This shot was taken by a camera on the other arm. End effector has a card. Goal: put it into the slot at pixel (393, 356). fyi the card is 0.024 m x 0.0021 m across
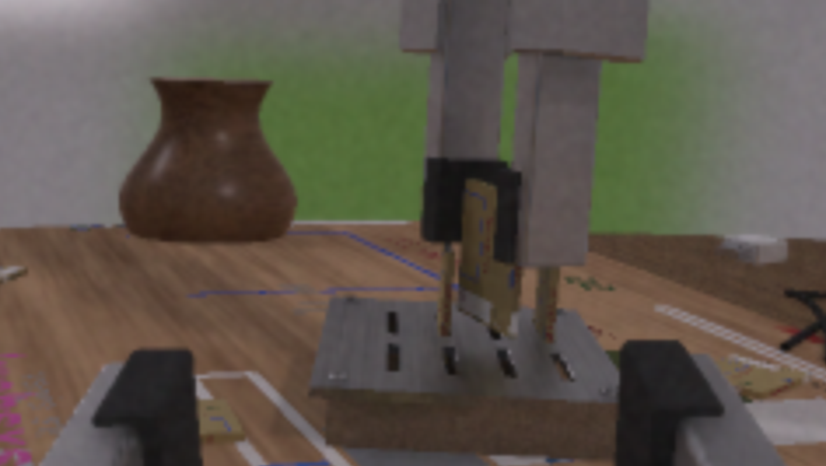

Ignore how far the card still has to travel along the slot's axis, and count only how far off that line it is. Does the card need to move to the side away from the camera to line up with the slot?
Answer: No
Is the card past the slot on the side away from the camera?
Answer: Yes
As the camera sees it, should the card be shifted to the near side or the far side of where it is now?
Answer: the near side
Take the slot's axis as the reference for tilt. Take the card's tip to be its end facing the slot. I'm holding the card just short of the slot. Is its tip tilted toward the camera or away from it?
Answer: Away from the camera.
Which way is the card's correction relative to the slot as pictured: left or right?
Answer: Left
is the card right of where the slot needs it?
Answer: yes
